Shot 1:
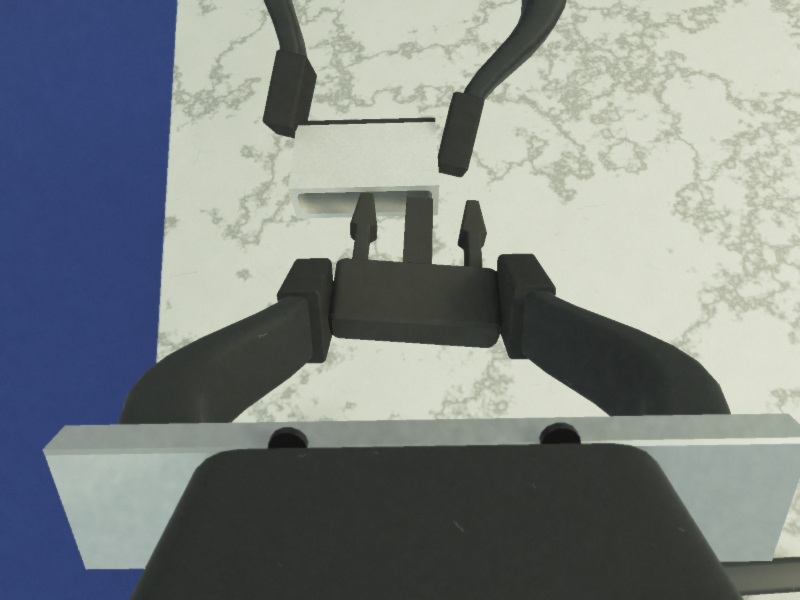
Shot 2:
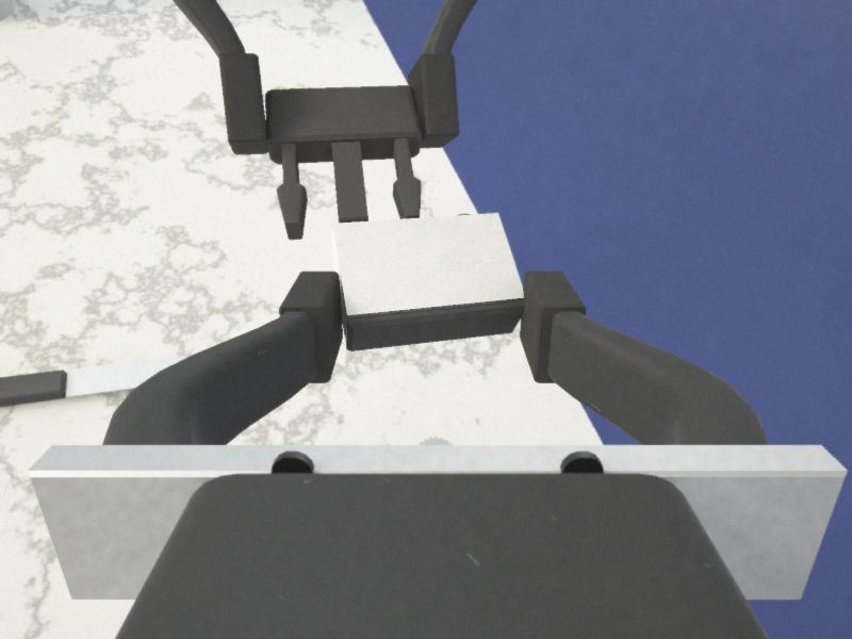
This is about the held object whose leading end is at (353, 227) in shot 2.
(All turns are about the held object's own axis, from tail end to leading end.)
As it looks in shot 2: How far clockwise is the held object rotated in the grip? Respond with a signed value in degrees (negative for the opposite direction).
-4.4

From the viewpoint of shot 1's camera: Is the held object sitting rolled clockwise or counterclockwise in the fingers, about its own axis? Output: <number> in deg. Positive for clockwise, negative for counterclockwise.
4.4

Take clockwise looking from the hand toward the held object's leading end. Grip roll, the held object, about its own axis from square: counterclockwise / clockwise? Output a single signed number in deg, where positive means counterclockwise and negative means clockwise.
-4.4

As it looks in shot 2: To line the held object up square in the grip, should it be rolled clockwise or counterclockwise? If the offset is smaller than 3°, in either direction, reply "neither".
clockwise
